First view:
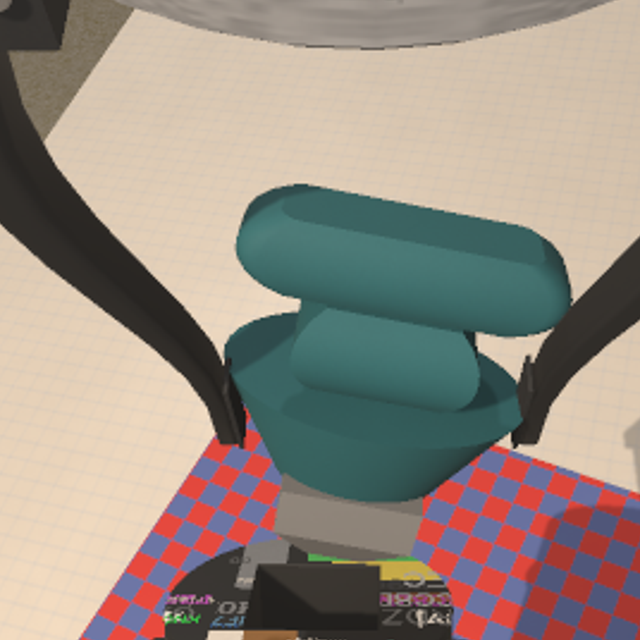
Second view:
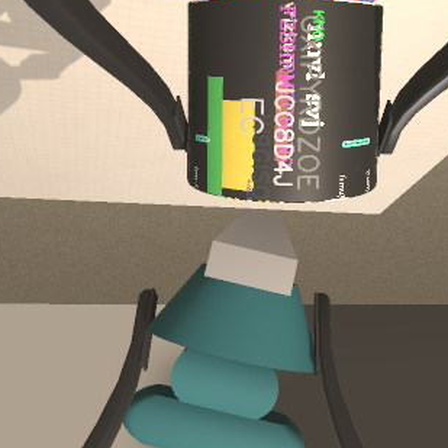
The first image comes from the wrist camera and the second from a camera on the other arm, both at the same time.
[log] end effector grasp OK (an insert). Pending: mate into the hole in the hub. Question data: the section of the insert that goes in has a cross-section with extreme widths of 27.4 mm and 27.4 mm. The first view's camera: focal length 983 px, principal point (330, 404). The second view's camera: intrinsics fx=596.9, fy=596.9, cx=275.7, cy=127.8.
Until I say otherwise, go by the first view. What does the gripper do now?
Tilt the insert's back end 11 degrees left and 19 degrees away from the camera, pivoting on its tip. Move the insert 4.6 mm left and 1.4 mm towards the camera. Then guide it straight in.
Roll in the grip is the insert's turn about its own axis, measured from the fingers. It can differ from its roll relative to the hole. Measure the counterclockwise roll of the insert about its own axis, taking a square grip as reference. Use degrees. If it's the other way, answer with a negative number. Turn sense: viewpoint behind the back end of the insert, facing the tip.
-2
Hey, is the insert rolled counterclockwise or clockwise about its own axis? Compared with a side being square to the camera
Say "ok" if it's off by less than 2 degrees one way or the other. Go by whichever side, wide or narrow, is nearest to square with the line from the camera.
Counterclockwise
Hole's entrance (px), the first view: (315, 594)
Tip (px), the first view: (335, 538)
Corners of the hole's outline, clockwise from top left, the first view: (259, 564), (378, 565), (379, 629), (244, 628)
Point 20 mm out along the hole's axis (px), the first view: (313, 510)
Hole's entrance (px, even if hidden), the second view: (277, 179)
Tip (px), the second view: (263, 215)
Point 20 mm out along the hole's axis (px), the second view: (276, 237)
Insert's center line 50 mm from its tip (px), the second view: (228, 367)
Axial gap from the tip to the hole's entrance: 12.8 mm
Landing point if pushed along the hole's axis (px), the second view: (264, 178)
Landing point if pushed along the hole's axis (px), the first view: (336, 591)
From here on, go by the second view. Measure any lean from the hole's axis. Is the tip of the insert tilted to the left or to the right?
The tip is tilted to the right.
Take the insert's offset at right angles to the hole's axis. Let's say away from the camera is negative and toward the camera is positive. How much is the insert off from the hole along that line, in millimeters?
-1.8 mm
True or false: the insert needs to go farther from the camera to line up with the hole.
False
